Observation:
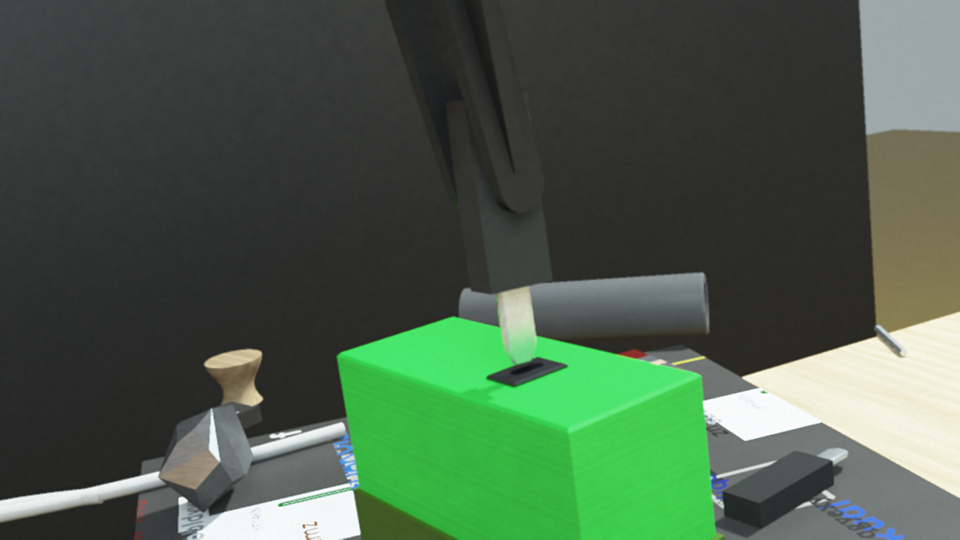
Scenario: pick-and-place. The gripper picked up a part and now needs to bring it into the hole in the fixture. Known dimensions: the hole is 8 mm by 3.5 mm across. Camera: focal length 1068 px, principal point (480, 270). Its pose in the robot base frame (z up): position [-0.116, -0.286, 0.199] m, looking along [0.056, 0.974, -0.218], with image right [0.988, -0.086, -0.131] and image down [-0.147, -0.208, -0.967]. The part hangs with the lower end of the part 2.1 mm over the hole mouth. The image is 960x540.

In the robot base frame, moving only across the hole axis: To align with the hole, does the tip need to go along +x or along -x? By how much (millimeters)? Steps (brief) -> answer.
Move right ≈ 0.7 mm, along [1.00, -0.09, 0.00]
Move to the far side ≈ 1.4 mm, along [0.09, 1.00, 0.00]
x: 0.7 × 1.0 + 1.4 × 0.09 = 0.8 mm
So: 0.8 mm +x
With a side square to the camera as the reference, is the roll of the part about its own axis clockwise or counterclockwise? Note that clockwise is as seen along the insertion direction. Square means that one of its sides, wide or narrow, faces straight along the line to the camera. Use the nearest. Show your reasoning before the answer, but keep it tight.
Across its tip, its midline runs from (513, 363) to (531, 359)
Square to the camera, that would run from (511, 363) to (532, 360)
So it's rolled about 29° counterclockwise
So: counterclockwise
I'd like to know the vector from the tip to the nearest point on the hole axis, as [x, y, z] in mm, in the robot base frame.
[0.8, 1.3, 0.0]
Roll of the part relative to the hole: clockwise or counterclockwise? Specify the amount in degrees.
8° clockwise
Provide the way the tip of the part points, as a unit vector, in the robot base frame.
[0.00, -0.08, -1.00]
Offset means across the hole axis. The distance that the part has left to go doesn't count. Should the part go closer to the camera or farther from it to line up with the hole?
Farther
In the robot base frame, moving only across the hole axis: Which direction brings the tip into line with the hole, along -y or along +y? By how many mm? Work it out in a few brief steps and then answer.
Move right ≈ 0.7 mm, along [1.00, -0.09, 0.00]
Move to the far side ≈ 1.4 mm, along [0.09, 1.00, 0.00]
y: 0.7 × -0.09 + 1.4 × 1.0 = 1.3 mm
So: 1.3 mm +y
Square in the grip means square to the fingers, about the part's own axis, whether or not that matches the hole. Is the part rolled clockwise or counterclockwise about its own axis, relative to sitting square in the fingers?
clockwise
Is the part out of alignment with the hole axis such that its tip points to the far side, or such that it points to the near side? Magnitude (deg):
5° to the near side
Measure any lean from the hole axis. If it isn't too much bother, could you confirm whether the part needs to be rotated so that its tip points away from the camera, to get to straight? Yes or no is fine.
Yes
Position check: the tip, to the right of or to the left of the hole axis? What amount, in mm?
0.7 mm left
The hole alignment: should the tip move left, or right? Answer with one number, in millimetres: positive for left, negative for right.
-0.7
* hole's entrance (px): (526, 368)
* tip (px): (522, 361)
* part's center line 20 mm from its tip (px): (508, 263)
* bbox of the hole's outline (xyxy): [509, 362, 543, 374]
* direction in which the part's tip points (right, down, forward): [0.14, 0.98, 0.14]
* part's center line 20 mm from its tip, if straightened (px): (509, 264)
